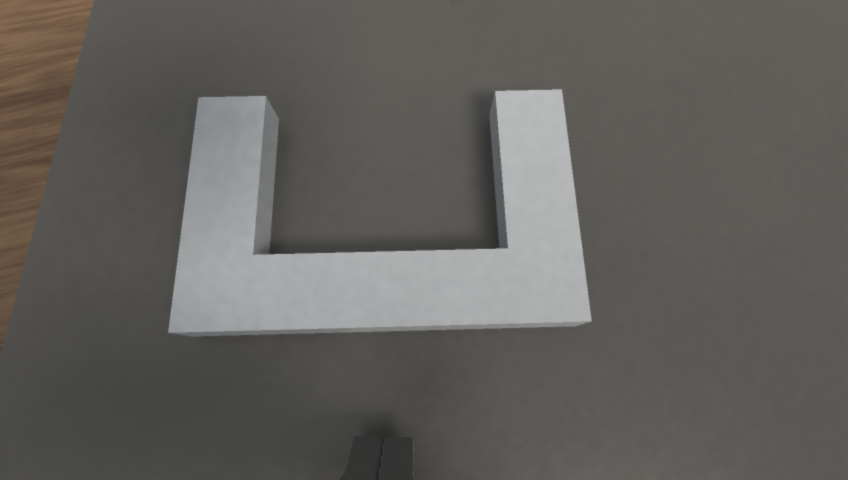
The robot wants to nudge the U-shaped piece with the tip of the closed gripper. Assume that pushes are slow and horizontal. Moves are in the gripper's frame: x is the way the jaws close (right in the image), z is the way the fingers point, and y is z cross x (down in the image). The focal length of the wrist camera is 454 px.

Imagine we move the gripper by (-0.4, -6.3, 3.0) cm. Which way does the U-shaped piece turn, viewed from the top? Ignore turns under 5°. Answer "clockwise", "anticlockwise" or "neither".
neither

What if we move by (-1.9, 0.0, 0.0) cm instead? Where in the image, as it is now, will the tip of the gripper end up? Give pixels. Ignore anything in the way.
(311, 457)
